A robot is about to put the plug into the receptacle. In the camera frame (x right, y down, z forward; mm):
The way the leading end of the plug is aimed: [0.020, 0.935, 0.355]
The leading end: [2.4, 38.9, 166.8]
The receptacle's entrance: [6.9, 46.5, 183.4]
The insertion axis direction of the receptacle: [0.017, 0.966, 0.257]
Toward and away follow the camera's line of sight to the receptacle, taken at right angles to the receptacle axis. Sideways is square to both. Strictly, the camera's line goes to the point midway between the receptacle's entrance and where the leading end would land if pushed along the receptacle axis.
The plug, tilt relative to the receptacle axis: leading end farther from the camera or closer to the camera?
farther
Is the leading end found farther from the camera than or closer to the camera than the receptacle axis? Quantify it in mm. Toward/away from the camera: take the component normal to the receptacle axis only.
closer, 14.1 mm
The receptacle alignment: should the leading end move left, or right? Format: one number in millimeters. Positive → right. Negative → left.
4.0
